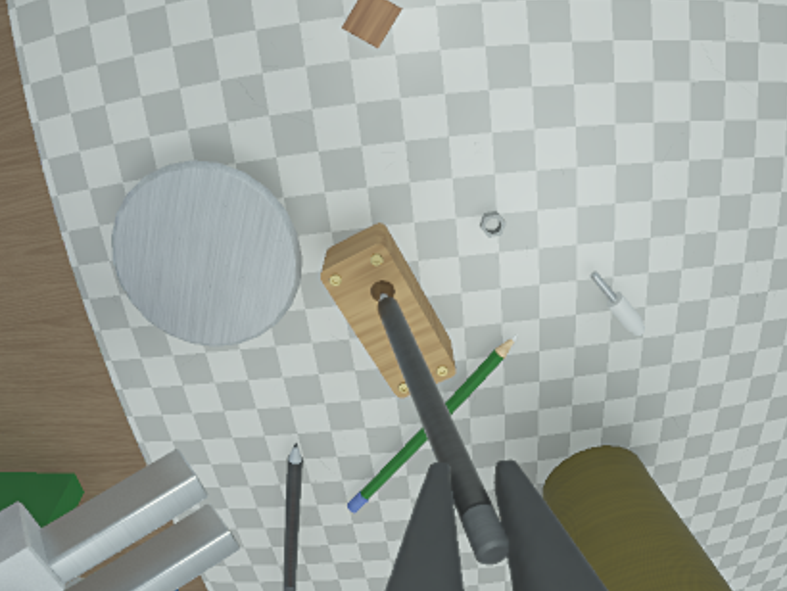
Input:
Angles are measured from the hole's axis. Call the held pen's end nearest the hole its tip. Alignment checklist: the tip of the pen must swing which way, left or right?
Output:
right
